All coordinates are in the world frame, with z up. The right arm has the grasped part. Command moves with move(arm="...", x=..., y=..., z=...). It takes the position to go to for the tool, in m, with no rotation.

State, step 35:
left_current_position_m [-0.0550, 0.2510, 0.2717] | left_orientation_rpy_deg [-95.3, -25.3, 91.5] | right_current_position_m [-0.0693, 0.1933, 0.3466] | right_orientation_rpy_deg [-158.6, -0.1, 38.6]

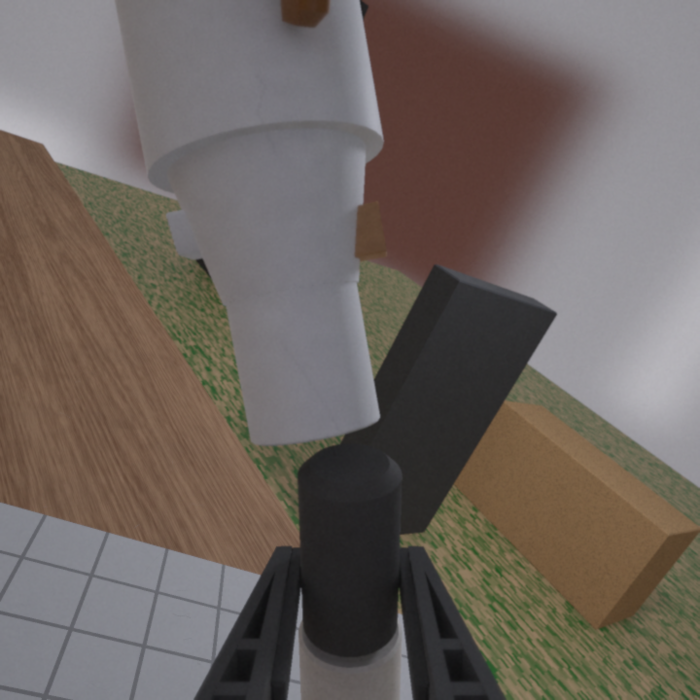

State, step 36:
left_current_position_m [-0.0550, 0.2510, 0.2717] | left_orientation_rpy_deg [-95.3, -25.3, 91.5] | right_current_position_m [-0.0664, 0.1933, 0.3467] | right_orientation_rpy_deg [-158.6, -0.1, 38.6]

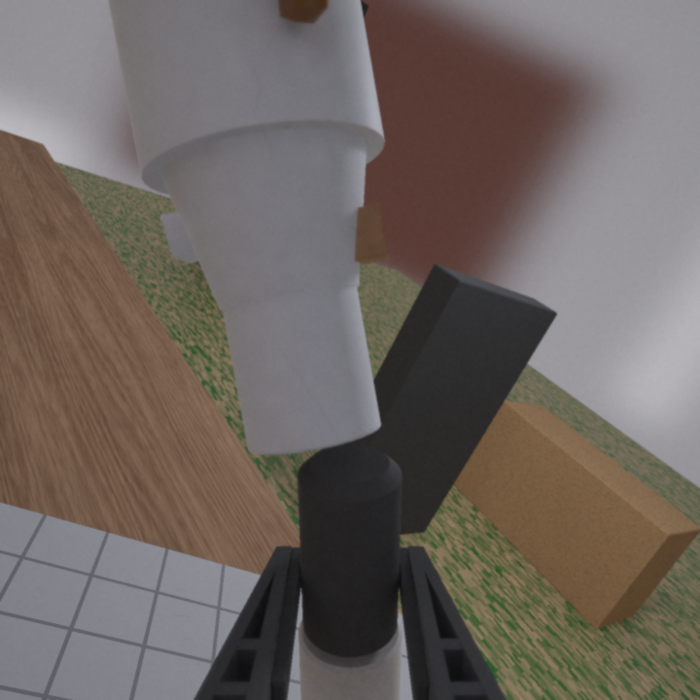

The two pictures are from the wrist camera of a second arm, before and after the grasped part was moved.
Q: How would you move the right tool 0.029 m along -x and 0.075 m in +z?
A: move(arm="right", x=-0.0954, y=0.1933, z=0.4217)

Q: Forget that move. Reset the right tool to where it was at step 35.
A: move(arm="right", x=-0.0693, y=0.1933, z=0.3466)

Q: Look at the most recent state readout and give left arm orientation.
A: [-95.3, -25.3, 91.5]
